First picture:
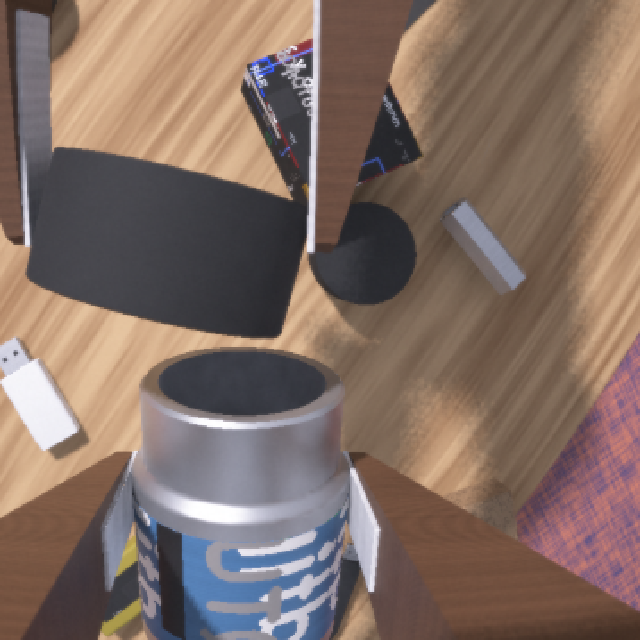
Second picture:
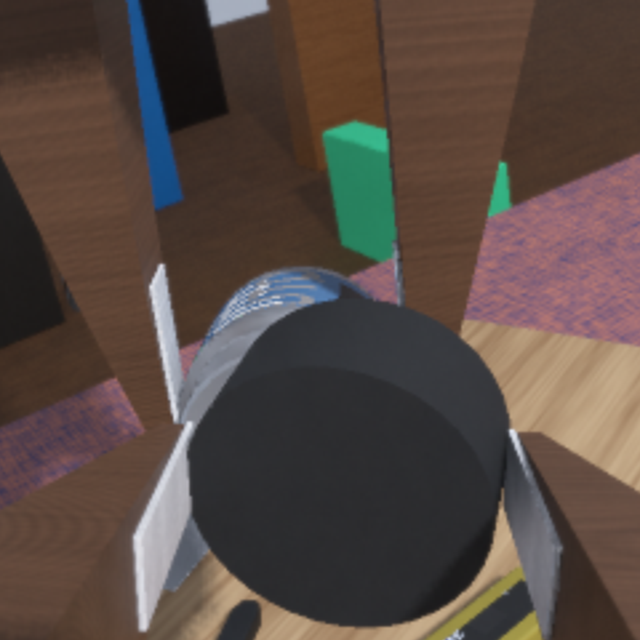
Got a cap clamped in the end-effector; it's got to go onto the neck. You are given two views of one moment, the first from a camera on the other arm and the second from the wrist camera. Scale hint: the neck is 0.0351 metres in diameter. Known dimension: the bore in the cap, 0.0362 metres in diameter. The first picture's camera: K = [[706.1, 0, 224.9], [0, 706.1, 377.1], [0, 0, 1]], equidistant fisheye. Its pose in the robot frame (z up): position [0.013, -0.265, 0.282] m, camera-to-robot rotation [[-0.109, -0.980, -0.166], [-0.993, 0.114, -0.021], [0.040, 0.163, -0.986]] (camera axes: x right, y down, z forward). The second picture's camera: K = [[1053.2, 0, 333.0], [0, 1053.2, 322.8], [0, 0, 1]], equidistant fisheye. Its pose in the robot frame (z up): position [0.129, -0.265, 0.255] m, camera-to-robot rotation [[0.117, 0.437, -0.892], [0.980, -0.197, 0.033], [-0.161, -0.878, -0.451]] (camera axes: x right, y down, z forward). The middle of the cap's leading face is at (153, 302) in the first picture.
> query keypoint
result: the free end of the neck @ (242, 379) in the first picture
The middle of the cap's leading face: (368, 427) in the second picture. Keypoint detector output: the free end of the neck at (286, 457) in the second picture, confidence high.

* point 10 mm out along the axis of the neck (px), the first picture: (243, 323)
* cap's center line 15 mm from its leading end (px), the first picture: (177, 205)
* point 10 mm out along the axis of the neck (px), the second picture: (281, 482)
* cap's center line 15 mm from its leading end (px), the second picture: (343, 489)
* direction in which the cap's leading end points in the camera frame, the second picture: [0.24, -0.43, 0.87]
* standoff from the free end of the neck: 16.3 mm
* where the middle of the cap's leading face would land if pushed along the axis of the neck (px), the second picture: (367, 390)
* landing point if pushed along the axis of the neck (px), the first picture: (156, 401)
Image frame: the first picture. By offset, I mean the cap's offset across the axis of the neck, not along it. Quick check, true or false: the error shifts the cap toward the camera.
True
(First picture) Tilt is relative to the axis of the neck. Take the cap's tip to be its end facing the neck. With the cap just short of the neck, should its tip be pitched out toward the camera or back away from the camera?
Back away from the camera
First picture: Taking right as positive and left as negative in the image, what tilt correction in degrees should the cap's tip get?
14°
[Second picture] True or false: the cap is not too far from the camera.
True
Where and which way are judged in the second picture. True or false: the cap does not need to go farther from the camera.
False
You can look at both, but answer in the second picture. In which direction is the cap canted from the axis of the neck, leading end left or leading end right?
right
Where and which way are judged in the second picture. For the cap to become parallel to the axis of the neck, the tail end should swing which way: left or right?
right
